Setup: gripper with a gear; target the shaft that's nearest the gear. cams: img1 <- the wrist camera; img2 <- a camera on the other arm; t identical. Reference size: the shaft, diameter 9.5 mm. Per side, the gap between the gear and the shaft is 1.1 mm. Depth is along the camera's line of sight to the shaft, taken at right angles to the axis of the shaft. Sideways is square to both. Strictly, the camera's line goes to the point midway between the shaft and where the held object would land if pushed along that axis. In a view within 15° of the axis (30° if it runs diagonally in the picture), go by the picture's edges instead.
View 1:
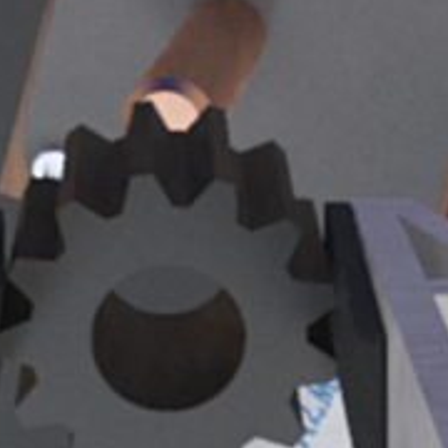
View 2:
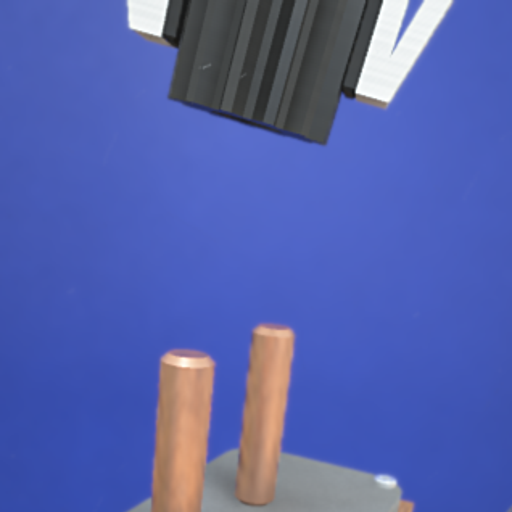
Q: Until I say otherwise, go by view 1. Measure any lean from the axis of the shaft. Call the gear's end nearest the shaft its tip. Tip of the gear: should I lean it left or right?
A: Right.
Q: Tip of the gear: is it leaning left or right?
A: Left.
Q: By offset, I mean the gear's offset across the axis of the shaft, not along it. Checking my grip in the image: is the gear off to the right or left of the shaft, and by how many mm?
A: Right, 5.6 mm
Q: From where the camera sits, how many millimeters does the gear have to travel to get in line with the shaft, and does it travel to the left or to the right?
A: 5.6 mm, to the left
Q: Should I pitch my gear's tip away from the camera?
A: No.
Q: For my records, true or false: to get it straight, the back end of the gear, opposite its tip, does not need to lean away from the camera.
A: False
